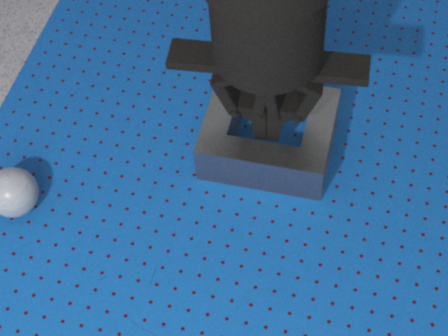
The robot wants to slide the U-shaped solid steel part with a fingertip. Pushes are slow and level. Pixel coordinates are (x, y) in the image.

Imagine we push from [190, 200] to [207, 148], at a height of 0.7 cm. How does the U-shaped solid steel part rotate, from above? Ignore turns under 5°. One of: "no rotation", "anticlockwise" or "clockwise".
clockwise
